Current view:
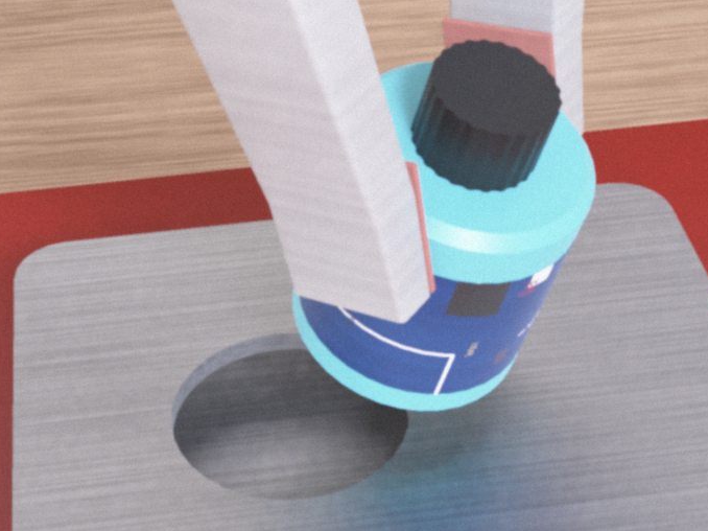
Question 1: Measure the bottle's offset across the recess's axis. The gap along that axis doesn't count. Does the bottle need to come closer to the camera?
Yes.
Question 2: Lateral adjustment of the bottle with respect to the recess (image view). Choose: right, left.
Left
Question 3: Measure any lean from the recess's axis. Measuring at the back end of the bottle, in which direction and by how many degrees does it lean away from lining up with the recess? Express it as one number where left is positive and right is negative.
-13°
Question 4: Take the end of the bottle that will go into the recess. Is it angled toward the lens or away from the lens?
Away from the lens
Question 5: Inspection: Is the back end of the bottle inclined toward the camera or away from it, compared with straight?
The back end is inclined 12° toward the camera.
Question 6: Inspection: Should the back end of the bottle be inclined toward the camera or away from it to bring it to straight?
The back end should be inclined 12° away from the camera.
